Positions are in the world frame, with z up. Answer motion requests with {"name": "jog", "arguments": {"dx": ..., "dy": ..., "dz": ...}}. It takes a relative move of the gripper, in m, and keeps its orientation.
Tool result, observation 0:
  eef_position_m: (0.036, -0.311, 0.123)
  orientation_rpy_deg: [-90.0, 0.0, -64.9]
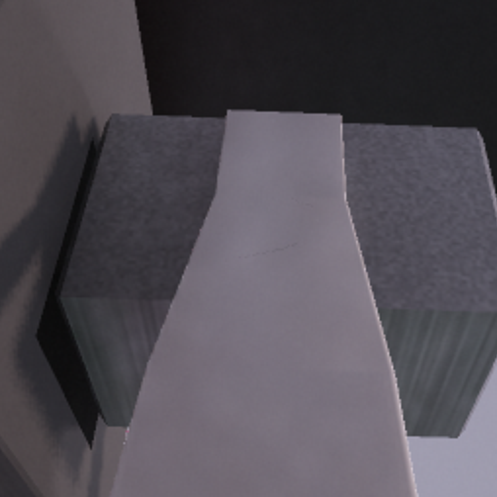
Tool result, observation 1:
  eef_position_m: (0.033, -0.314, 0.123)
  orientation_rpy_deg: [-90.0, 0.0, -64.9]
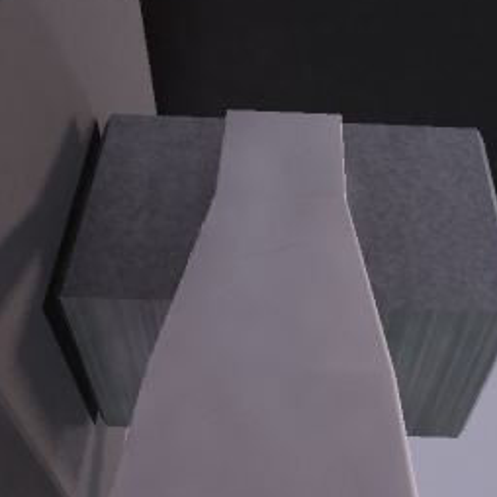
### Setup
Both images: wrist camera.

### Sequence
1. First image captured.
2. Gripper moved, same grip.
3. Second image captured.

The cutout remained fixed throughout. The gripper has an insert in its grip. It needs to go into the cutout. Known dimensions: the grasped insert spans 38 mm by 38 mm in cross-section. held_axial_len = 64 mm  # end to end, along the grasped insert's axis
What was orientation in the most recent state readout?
[-90.0, 0.0, -64.9]

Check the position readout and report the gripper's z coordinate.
0.123 m
